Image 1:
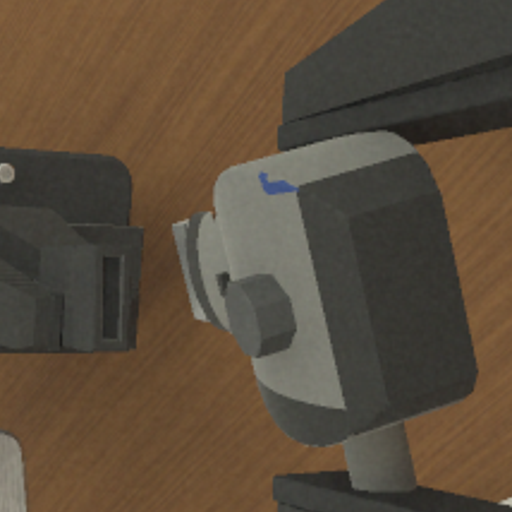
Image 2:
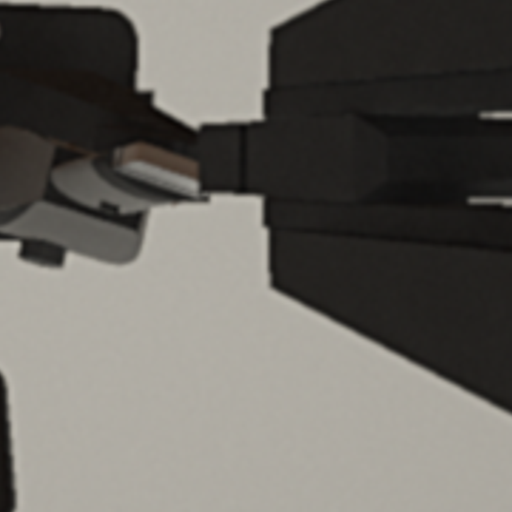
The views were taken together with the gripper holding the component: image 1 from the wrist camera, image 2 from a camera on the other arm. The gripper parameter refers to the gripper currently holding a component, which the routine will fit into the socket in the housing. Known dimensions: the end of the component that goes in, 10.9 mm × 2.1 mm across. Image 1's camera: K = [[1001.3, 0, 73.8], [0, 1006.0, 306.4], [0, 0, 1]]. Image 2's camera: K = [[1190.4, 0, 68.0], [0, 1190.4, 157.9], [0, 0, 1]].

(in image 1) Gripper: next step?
Swing the component's rear end 3° up in the image and 7° away from the camera, pivoting on its leading end. Twist it 18° clockwise, as seen from its rear end. Move the component 4 mm down in the image and 1 mm away from the camera. Then guide it straight in.
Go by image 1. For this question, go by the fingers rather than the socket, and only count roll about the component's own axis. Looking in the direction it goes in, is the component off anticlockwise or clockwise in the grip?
anticlockwise
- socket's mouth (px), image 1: (112, 298)
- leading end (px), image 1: (191, 268)
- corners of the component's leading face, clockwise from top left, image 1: (171, 226), (188, 221), (210, 310), (193, 315)
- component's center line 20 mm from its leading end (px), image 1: (264, 278)
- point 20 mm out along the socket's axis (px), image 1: (178, 303)
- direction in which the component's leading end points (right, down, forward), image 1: [-0.23, -0.08, 0.97]
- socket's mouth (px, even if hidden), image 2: (272, 158)
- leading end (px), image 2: (183, 167)
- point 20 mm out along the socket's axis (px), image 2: (170, 158)
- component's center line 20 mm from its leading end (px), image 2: (103, 187)
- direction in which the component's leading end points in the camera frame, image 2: [0.40, -0.13, -0.91]
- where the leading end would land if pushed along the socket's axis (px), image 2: (313, 169)
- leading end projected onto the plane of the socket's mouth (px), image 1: (106, 268)
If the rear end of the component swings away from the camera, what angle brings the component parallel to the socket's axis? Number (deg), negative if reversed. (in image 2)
3
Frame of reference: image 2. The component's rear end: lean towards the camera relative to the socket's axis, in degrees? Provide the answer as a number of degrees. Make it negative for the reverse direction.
3
